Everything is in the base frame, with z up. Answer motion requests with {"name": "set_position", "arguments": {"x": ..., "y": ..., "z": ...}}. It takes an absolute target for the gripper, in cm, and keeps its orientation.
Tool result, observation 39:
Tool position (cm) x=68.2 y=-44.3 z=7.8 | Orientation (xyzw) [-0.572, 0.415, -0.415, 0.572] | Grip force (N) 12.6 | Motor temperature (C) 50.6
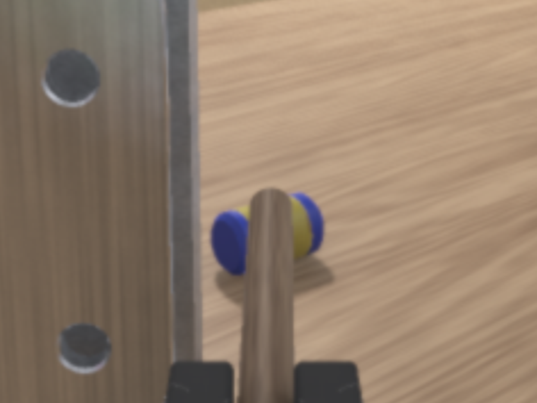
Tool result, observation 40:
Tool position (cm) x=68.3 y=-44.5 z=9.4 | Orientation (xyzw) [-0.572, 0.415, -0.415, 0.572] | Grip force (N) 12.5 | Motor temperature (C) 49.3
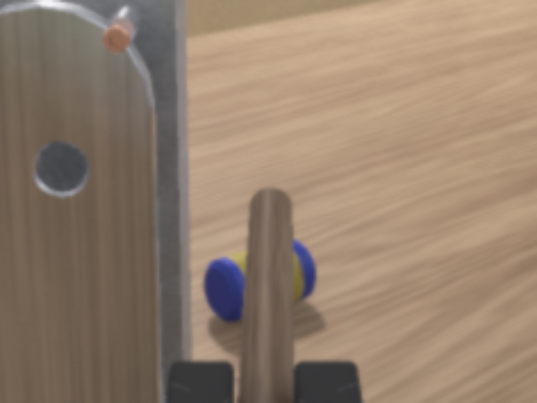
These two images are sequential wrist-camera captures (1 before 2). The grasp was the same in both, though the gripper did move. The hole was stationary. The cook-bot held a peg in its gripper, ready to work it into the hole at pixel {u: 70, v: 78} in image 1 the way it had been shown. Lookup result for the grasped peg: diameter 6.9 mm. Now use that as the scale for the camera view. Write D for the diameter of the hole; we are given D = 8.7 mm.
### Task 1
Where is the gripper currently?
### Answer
x=68.3 y=-44.5 z=9.4
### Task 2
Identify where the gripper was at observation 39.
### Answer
x=68.2 y=-44.3 z=7.8
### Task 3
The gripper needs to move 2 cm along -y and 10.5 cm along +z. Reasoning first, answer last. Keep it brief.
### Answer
Now at x=68.3 y=-44.5 z=9.4
Move by x=0.0 y=-2.0 z=10.5
x: 68.3 + 0.0 = 68.3
y: -44.5 - 2.0 = -46.5
z: 9.4 + 10.5 = 19.9
=> {"name": "set_position", "arguments": {"x": 68.3, "y": -46.5, "z": 19.9}}
